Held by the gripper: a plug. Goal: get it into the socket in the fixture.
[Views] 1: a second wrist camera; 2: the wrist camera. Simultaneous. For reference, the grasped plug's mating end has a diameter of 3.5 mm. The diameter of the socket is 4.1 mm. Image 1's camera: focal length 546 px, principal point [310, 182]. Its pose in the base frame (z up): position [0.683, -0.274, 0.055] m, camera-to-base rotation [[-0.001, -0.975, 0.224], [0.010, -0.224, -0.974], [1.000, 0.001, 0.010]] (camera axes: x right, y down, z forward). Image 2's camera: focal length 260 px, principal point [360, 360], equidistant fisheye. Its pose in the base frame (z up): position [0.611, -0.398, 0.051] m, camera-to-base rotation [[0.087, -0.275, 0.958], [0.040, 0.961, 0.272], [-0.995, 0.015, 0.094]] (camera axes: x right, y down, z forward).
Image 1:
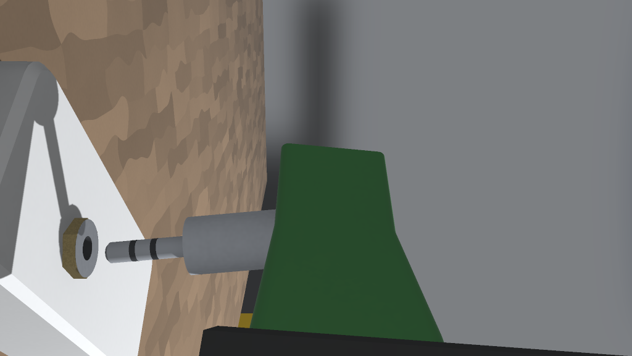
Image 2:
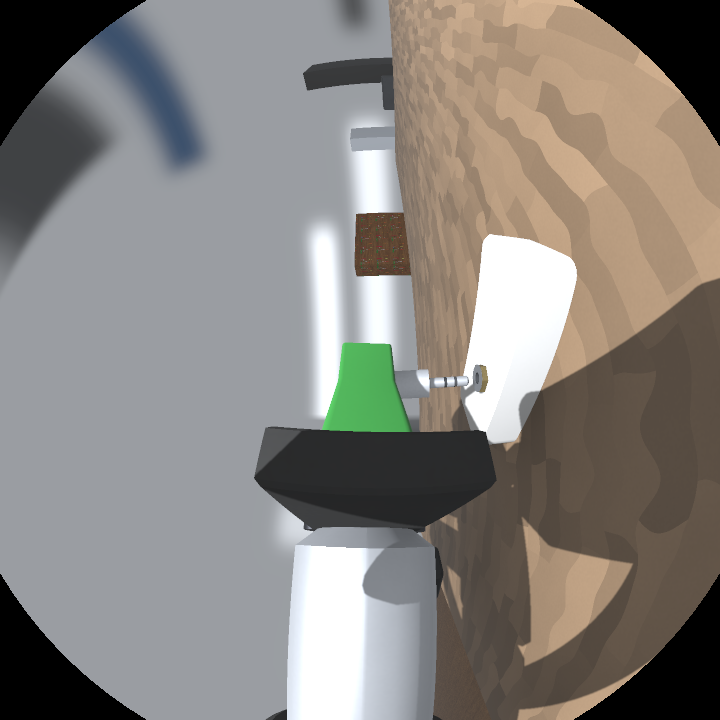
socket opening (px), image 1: [87, 248]
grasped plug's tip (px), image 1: [108, 252]
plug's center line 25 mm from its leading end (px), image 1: [256, 240]
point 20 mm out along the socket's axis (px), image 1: [206, 248]
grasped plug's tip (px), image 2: [468, 380]
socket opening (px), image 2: [477, 378]
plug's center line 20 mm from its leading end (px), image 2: [411, 384]
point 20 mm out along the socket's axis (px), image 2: [422, 379]
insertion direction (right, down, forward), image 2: [1.00, -0.01, -0.09]
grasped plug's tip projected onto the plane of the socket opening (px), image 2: [477, 380]
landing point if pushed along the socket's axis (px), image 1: [85, 253]
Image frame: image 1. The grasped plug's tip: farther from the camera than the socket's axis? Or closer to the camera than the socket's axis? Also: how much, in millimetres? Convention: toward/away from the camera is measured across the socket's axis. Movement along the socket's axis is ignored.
closer, 0.6 mm
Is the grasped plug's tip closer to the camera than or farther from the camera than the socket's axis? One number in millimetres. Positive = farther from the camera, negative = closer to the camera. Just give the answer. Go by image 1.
-0.6
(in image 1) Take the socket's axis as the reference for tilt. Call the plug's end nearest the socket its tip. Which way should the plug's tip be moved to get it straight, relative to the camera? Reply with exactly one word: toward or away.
toward
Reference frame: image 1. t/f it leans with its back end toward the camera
true
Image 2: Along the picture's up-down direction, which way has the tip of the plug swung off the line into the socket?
Upward
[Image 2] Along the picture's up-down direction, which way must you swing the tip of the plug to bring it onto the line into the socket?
Downward
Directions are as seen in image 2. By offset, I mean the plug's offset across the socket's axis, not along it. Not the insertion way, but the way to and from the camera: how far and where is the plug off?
0.6 mm too close to the camera
